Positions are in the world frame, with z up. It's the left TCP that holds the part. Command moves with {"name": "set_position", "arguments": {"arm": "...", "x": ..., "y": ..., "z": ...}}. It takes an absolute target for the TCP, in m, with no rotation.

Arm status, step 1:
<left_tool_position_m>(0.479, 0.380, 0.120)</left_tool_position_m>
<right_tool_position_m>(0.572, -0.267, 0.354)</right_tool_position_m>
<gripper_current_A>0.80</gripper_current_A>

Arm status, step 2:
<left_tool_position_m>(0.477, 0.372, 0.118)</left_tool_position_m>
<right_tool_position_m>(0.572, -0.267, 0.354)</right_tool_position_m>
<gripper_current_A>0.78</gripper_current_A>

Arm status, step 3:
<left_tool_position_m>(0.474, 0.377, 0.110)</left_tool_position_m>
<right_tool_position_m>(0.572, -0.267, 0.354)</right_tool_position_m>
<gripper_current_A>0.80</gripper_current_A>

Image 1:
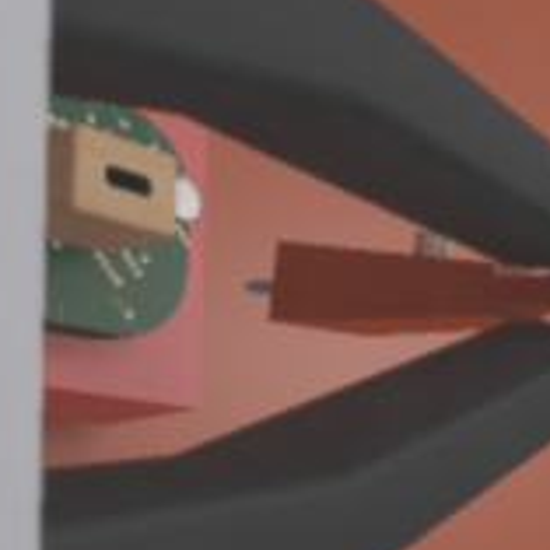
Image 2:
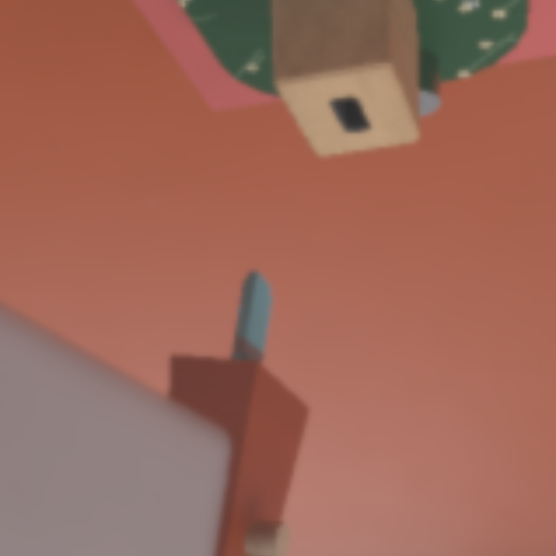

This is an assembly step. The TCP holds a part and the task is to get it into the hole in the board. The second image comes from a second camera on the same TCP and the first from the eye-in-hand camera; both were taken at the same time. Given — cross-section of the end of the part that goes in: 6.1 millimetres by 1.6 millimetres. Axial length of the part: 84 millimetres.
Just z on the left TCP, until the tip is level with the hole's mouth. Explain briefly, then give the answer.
Now at (0.474, 0.377, 0.110)
Move by (0.000, 0.000, -0.011)
x: 0.474 + 0.000 = 0.474
y: 0.377 + 0.000 = 0.377
z: 0.110 - 0.011 = 0.099
So: {"name": "set_position", "arguments": {"arm": "left", "x": 0.474, "y": 0.377, "z": 0.099}}

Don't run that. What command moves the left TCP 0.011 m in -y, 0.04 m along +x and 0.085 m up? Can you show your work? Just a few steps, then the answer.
Now at (0.474, 0.377, 0.110)
Move by (0.040, -0.011, 0.085)
x: 0.474 + 0.040 = 0.514
y: 0.377 - 0.011 = 0.366
z: 0.110 + 0.085 = 0.195
So: {"name": "set_position", "arguments": {"arm": "left", "x": 0.514, "y": 0.366, "z": 0.195}}
